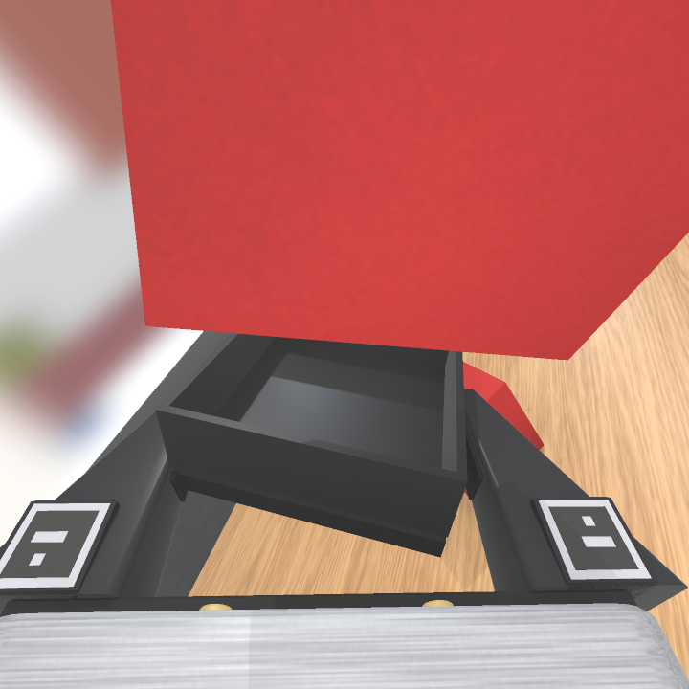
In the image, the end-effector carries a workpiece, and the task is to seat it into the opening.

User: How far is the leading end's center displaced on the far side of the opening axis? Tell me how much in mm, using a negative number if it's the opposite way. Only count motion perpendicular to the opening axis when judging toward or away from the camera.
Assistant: -18.0

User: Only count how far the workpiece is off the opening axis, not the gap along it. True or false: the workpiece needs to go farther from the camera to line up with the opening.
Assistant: True

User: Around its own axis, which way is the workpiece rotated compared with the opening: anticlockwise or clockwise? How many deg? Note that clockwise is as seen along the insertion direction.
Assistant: 24.7° anticlockwise

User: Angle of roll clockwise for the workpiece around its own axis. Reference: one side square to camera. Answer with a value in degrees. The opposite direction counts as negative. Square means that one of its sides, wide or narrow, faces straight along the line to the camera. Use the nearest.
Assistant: -18.3

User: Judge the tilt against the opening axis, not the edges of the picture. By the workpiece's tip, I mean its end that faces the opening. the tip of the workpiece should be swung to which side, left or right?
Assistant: right

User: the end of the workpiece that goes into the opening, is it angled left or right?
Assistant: left

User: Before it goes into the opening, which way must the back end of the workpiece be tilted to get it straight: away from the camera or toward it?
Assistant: The back end must be tilted 10.5° away from the camera.
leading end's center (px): [352, 236]
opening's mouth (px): [340, 357]
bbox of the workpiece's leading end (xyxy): [155, 147, 557, 359]
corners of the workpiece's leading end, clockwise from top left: [203, 147], [438, 196], [557, 359], [155, 327]
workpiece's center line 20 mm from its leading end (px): [392, 106]
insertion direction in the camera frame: [-0.07, 0.85, 0.53]
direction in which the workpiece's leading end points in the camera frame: [-0.26, 0.70, 0.66]
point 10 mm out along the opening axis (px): [342, 323]

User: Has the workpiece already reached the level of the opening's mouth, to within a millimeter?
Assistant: no
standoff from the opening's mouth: 36.9 mm
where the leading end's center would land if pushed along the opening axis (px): [339, 402]
